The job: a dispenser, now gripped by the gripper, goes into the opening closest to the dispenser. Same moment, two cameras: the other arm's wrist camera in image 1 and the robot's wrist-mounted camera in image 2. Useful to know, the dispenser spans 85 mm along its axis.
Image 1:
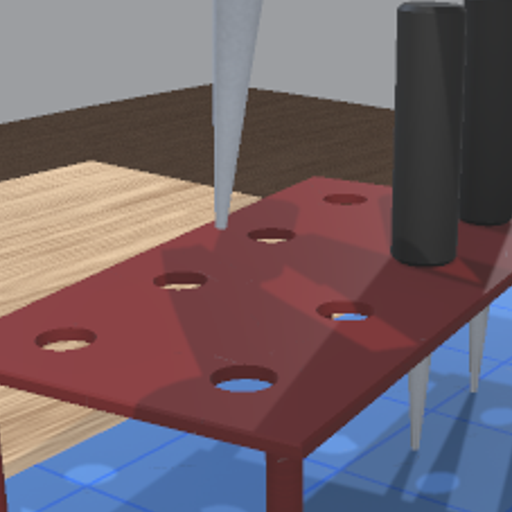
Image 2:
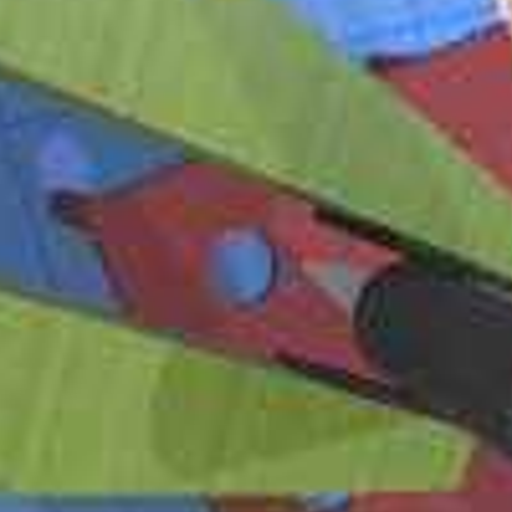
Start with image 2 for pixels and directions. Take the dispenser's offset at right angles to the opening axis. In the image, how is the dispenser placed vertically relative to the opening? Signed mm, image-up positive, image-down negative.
+3.0 mm

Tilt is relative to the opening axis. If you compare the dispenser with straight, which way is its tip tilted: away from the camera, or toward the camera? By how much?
Away from the camera, 5 degrees

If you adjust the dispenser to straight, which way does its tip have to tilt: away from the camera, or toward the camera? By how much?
Toward the camera, 5 degrees

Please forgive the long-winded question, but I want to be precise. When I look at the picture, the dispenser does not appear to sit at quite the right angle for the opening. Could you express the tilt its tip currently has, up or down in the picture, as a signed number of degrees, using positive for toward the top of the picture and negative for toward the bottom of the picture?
+3°

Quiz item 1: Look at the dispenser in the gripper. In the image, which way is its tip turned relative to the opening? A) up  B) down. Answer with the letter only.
A

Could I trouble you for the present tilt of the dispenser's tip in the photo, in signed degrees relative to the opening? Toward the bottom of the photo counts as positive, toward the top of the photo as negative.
-3°
